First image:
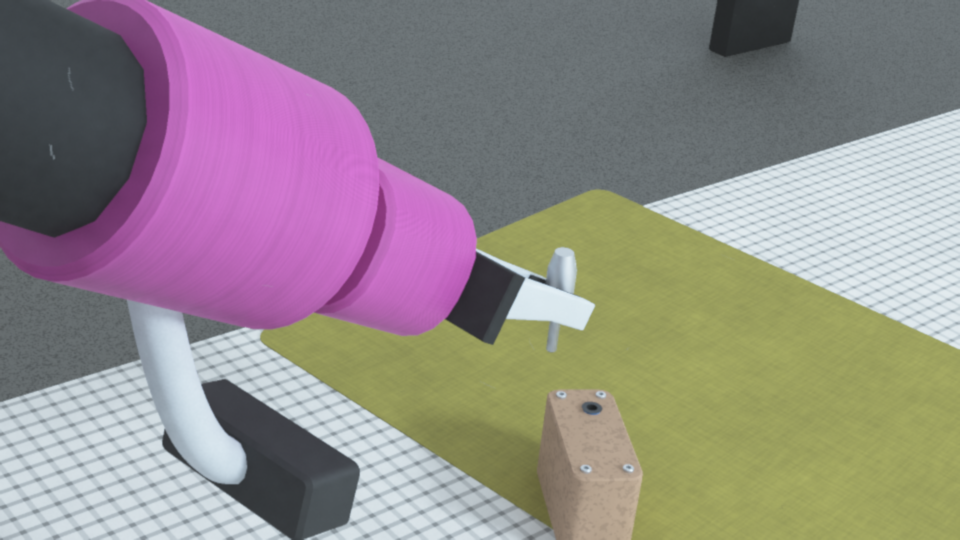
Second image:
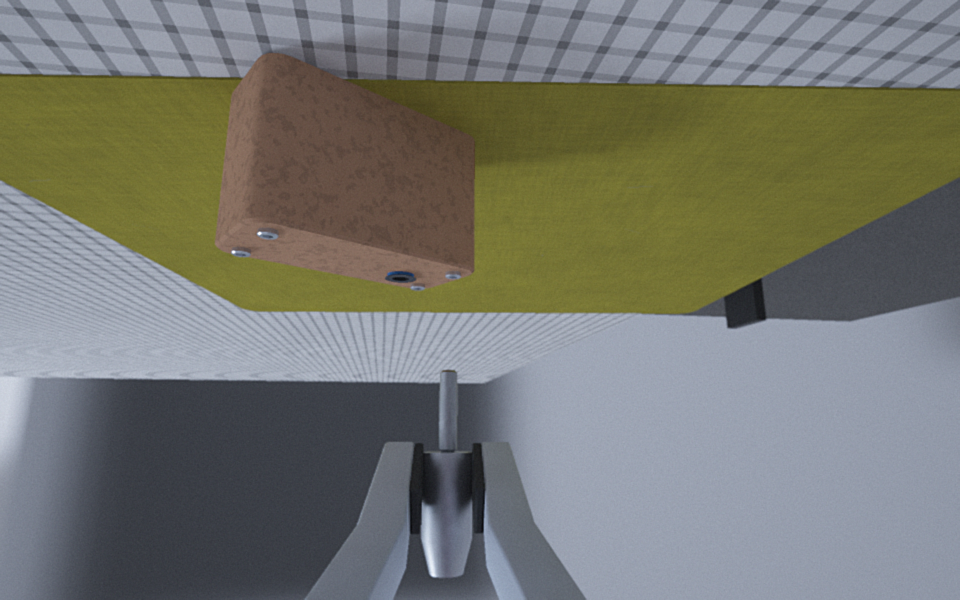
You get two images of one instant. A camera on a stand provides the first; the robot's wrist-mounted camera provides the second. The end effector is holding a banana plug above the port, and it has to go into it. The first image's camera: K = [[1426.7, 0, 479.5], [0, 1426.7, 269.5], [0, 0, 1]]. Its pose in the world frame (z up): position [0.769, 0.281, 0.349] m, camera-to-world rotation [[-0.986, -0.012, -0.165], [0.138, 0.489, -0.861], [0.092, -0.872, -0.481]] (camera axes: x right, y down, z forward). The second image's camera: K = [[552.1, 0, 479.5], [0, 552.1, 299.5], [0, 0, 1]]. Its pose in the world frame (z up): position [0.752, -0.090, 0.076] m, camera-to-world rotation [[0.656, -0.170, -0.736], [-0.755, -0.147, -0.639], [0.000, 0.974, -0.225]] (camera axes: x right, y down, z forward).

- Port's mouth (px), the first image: (592, 407)
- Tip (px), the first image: (551, 350)
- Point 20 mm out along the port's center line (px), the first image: (598, 364)
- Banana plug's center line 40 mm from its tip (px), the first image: (563, 258)
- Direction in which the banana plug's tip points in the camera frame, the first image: [-0.09, 0.87, 0.48]
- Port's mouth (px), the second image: (400, 278)
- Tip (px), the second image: (448, 370)
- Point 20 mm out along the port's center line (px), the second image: (398, 355)
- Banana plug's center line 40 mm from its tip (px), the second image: (446, 559)
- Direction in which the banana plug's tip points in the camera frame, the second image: [0.00, -0.97, 0.22]
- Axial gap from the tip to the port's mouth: 25.2 mm
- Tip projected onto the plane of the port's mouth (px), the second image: (450, 264)
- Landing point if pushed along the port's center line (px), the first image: (543, 405)
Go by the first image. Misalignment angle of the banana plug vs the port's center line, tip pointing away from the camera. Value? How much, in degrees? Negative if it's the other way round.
0
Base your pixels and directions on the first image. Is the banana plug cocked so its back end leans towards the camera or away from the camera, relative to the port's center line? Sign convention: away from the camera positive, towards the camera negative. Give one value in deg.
0
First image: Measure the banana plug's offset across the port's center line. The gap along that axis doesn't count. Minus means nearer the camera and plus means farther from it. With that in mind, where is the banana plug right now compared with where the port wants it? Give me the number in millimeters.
-3.6 mm
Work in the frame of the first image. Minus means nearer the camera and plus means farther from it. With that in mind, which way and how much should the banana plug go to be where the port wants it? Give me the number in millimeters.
+3.6 mm
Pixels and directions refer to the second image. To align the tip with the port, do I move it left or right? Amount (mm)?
Left, 12.2 mm
